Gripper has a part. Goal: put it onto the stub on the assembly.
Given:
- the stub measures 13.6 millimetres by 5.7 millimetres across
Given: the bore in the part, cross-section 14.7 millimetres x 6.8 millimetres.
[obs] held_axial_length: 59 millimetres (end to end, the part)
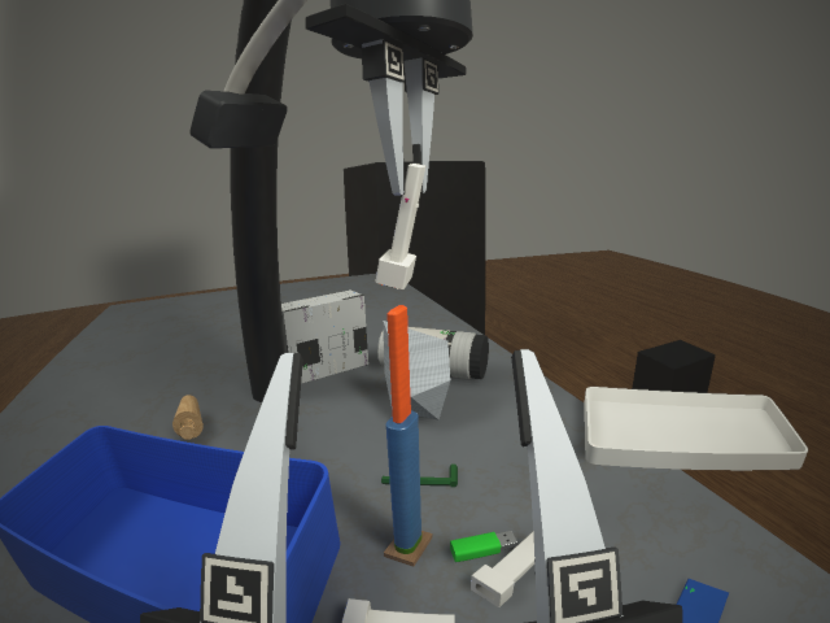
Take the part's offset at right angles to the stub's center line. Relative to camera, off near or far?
Far
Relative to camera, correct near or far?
Near
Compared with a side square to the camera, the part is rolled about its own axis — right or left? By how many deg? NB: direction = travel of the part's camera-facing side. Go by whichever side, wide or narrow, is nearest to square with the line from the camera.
9.2 deg left
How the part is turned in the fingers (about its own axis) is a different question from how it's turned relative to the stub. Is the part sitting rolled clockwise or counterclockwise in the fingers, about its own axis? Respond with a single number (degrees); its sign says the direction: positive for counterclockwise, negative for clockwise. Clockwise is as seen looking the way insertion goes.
+17.2
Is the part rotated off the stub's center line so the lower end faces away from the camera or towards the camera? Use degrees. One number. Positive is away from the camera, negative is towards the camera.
+7.3
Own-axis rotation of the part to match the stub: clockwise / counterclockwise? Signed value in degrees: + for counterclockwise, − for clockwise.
-15.3
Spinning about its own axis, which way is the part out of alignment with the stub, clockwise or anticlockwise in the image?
It's out anticlockwise.
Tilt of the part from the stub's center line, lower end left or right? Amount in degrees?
12.8 deg left
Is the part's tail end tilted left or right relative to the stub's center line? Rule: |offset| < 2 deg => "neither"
right
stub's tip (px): (397, 308)
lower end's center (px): (394, 279)
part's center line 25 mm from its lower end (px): (403, 233)
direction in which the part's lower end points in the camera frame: [-0.20, 0.90, 0.38]
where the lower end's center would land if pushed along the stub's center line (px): (395, 301)
